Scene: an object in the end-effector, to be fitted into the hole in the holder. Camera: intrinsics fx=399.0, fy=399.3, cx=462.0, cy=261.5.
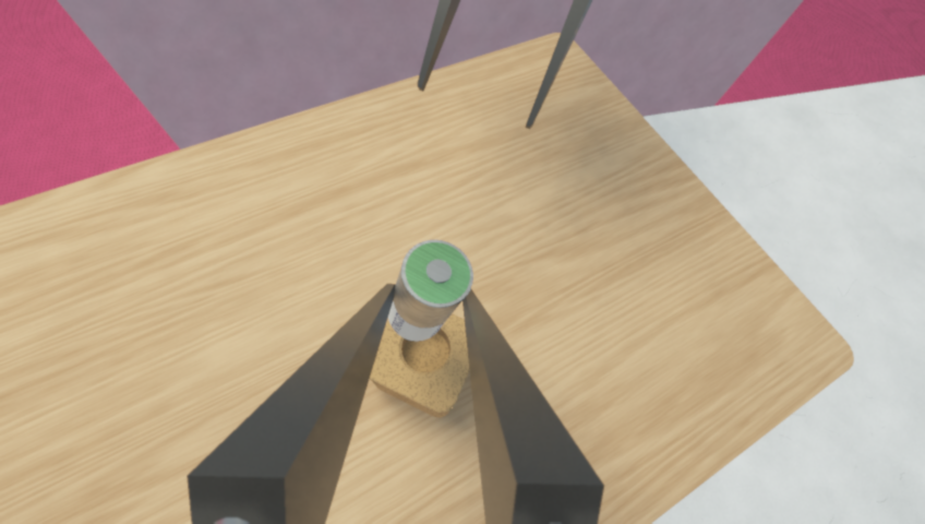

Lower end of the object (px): (416, 313)
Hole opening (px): (426, 346)
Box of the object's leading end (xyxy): [388, 287, 443, 341]
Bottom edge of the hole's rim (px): (425, 372)
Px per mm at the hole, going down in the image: 1.8

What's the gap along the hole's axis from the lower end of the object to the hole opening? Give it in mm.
Can't tell exactly from nearly end-on: about 24 to 48 mm. A side view would settle it.
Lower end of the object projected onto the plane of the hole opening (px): (417, 336)

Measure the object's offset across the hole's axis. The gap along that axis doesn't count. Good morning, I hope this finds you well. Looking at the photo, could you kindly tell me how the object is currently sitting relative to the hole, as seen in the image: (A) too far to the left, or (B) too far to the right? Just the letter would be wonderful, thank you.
A

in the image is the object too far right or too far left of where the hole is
too far left

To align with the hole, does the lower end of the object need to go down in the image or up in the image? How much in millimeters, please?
6 mm down

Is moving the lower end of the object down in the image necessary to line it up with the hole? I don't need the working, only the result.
Yes

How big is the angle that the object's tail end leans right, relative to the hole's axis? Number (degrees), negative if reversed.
10

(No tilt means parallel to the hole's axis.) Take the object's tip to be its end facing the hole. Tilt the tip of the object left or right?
Right
